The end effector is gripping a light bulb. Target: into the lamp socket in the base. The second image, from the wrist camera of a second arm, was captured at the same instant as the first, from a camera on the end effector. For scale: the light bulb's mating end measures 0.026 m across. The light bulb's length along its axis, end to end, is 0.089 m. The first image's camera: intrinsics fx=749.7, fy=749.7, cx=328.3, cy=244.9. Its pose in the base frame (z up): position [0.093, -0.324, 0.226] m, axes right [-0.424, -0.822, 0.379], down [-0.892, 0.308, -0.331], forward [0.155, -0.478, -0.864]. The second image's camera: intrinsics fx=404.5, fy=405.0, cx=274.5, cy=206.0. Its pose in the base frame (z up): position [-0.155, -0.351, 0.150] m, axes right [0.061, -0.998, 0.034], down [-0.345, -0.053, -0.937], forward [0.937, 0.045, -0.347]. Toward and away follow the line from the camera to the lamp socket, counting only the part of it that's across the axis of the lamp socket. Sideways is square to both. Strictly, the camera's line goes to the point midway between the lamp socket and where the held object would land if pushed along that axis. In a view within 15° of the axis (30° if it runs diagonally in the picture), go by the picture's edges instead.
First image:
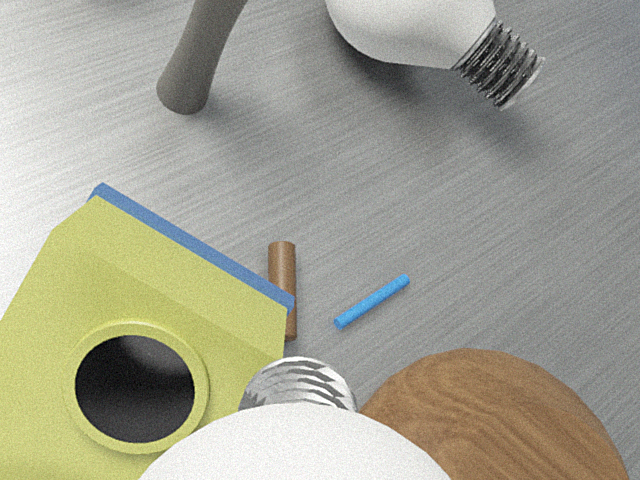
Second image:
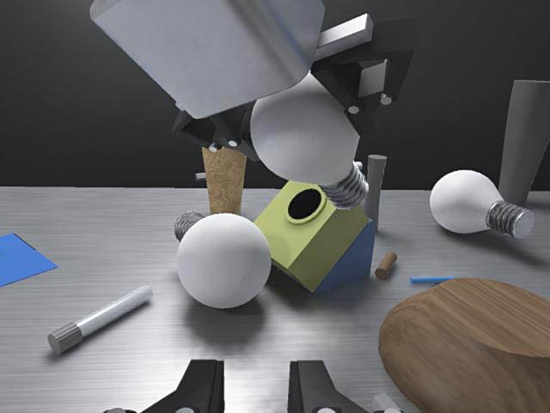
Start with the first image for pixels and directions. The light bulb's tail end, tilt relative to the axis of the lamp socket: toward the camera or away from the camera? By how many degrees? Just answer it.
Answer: away, 0.2 degrees

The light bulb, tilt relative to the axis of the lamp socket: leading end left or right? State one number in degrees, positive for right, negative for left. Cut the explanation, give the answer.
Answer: -0.5

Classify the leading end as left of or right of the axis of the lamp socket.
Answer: right
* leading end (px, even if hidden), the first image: (298, 406)
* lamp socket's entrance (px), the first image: (134, 390)
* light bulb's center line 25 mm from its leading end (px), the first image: (297, 472)
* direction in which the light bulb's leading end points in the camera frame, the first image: [-0.03, -0.29, 0.96]
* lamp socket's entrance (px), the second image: (304, 203)
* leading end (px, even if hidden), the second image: (350, 194)
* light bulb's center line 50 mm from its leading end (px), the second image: (313, 140)
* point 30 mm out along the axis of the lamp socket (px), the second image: (281, 176)
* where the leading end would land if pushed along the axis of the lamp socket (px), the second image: (352, 198)
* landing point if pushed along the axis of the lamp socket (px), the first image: (298, 399)
